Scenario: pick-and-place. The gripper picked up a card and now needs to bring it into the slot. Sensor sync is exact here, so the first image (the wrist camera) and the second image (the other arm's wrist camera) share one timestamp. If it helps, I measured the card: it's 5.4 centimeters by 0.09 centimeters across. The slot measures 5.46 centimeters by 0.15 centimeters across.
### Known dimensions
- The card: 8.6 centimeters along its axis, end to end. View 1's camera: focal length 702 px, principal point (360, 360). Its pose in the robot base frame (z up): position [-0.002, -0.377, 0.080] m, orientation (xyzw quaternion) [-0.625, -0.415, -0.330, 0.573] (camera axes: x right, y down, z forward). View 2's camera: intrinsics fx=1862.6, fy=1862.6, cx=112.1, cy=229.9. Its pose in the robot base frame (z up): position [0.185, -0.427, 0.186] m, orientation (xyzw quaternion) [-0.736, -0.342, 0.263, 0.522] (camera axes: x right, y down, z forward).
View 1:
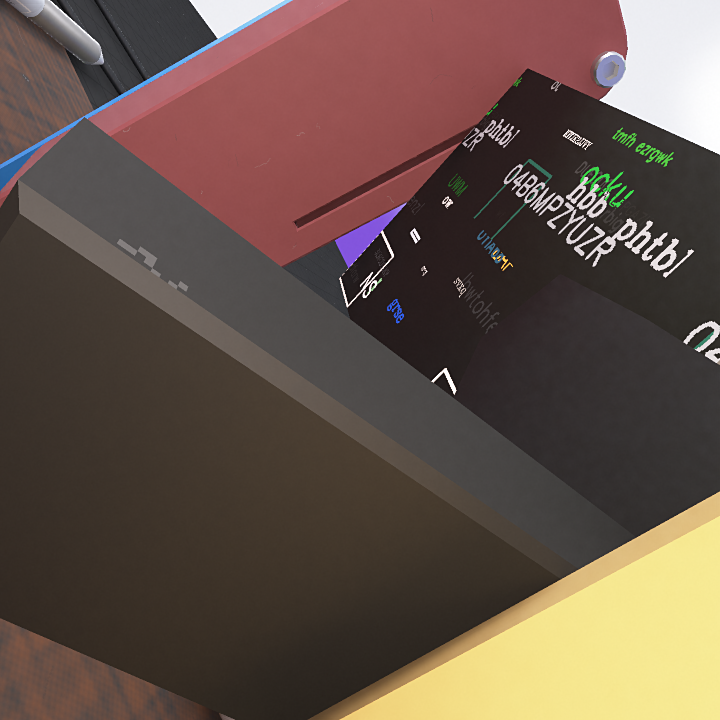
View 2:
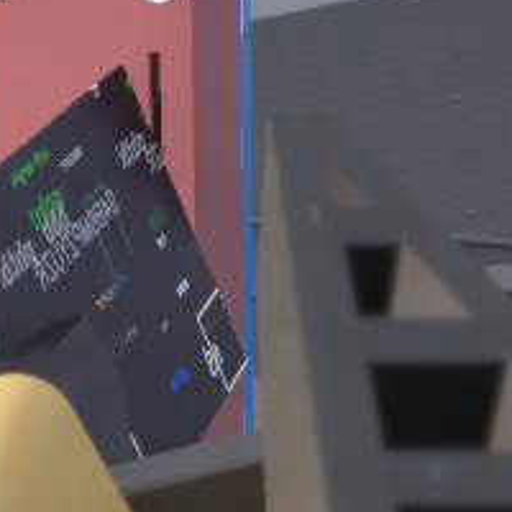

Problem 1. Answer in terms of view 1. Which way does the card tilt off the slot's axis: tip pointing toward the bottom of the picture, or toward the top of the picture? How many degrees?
down, 1 deg
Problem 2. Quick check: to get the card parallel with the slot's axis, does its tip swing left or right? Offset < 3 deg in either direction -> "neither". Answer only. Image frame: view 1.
neither
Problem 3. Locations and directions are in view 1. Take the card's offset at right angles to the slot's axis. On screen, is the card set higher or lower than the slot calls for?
lower
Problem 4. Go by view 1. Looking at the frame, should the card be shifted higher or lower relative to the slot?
Higher
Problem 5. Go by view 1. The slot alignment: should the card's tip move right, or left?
left
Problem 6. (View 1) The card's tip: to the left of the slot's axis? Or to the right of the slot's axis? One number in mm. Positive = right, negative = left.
2.2
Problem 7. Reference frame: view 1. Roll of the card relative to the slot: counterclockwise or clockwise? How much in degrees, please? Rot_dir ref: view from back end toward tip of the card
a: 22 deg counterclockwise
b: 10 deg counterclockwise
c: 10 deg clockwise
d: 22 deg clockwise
a
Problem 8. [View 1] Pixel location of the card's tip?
(429, 180)
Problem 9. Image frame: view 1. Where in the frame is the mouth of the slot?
(418, 160)
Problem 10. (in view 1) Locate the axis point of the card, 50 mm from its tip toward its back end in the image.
(508, 285)
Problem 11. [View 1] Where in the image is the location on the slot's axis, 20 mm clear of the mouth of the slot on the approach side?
(443, 194)
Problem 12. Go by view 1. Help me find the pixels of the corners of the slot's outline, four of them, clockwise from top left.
(297, 220), (542, 90), (544, 98), (301, 227)
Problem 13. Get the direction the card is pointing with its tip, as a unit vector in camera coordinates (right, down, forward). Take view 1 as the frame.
[-0.13, -0.51, 0.85]
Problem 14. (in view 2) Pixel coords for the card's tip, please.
(184, 214)
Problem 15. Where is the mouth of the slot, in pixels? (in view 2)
(158, 214)
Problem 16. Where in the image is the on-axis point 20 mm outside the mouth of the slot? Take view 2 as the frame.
(127, 253)
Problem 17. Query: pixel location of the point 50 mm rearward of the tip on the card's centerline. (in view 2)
(94, 322)
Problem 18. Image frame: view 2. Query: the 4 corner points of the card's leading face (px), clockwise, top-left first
(121, 73), (126, 71), (245, 352), (240, 353)
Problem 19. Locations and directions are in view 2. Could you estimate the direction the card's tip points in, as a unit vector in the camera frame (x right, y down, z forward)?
[0.29, -0.31, 0.91]
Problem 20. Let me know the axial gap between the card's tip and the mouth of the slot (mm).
0.4 mm
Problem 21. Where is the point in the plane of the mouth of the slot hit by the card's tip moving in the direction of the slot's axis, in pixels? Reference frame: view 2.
(184, 214)
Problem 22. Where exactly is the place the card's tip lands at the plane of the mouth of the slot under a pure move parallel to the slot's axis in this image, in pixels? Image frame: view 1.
(428, 180)
